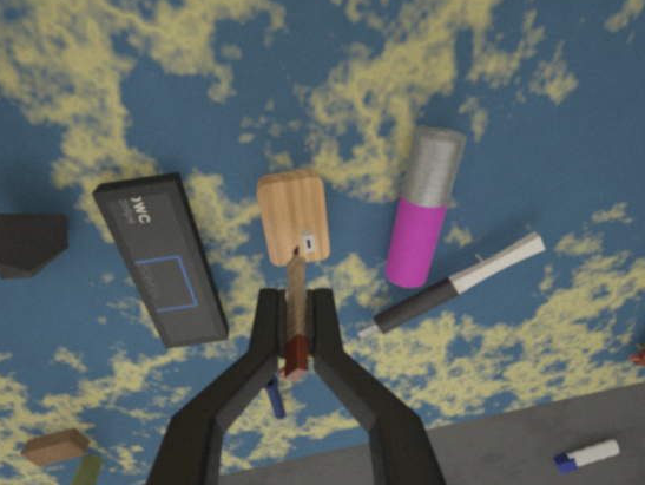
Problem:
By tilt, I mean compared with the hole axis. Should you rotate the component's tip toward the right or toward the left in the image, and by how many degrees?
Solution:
Toward the left, 5.9°
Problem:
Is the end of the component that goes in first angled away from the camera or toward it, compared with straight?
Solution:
toward
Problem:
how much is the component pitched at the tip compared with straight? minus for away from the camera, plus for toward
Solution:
+14.2°
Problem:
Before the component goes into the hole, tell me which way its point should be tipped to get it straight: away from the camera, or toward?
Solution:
Away
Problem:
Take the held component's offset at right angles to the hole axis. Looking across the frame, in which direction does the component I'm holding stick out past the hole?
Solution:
To the left.
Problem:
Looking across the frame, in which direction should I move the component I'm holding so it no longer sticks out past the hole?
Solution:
To the right.
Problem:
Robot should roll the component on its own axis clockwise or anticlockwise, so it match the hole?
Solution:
anticlockwise
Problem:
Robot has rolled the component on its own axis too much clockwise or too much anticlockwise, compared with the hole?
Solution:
clockwise
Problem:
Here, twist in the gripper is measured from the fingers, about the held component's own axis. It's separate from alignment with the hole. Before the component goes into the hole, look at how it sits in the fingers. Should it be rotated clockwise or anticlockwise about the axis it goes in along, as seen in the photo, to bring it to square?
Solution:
It should be rotated anticlockwise.
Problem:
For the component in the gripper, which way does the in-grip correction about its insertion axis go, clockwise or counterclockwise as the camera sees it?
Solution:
counterclockwise
